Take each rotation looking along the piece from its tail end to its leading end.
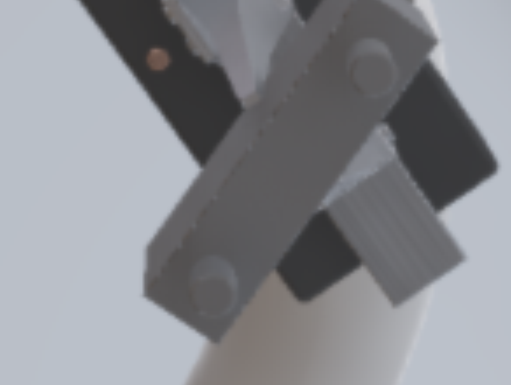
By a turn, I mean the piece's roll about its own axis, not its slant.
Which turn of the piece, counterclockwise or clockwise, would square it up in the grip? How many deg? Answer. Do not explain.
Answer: 19 degrees counterclockwise
